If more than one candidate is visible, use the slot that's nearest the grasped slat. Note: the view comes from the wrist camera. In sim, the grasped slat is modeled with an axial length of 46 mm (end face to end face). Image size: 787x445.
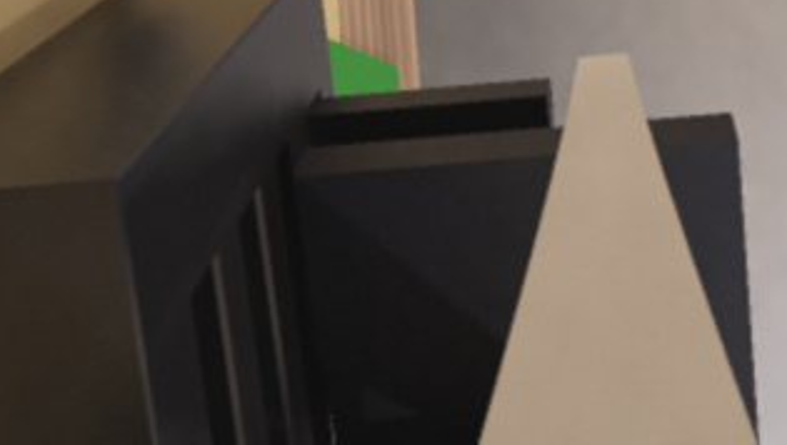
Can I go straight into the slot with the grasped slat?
Not yet. Roll the grasped slat 6 degrees clockwise, as seen from its back end. Then push it straight in.
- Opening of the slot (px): (307, 317)
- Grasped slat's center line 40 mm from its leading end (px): (689, 288)
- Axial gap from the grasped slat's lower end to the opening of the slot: 2 mm
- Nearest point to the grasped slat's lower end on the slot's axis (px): (321, 316)
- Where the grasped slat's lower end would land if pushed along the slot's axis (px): (308, 319)
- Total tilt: 0 degrees
